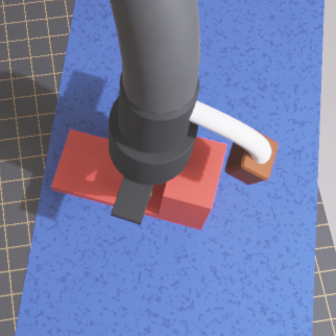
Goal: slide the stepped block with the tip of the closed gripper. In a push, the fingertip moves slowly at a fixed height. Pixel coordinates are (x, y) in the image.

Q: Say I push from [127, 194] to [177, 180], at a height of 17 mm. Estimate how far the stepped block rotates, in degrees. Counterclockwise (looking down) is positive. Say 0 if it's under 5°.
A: 0
